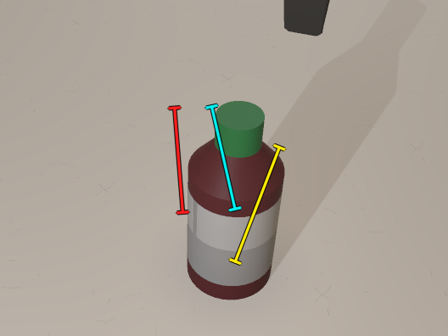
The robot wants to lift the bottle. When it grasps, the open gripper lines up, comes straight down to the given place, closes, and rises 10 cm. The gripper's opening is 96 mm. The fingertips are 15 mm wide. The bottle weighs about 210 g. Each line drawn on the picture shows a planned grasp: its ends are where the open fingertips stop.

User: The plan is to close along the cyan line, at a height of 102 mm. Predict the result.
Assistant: It's held firmly, and lifts cleanly.
